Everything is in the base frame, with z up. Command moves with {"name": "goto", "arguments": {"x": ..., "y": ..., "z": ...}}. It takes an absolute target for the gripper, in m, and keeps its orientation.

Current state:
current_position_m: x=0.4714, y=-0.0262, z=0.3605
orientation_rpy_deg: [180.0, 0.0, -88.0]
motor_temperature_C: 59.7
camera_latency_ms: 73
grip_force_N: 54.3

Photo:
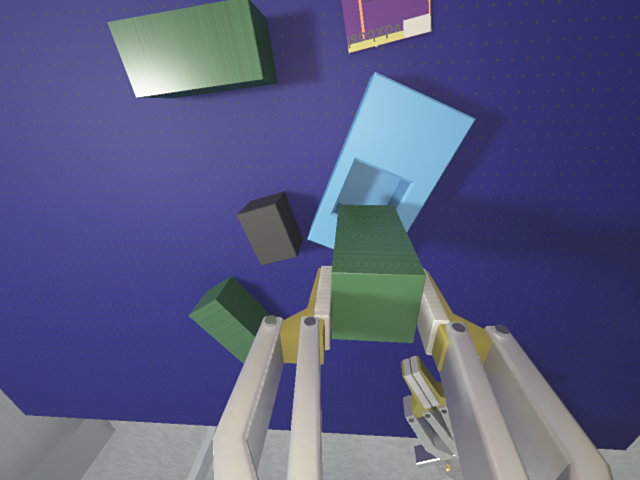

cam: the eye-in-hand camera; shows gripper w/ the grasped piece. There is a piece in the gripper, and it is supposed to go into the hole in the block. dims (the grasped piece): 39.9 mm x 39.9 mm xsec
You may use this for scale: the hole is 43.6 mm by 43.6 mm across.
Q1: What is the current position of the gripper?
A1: x=0.4714, y=-0.0262, z=0.3605
